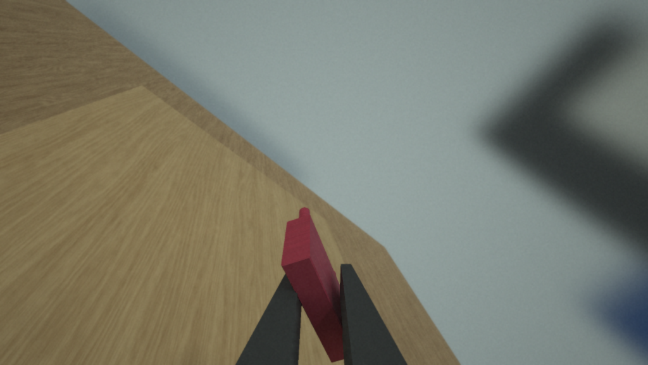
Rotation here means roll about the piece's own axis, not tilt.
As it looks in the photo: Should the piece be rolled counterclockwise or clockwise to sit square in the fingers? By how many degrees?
19° clockwise
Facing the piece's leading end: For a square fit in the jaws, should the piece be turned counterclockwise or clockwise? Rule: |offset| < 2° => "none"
counterclockwise
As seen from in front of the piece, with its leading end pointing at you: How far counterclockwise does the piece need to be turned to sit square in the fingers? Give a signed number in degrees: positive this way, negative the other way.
19
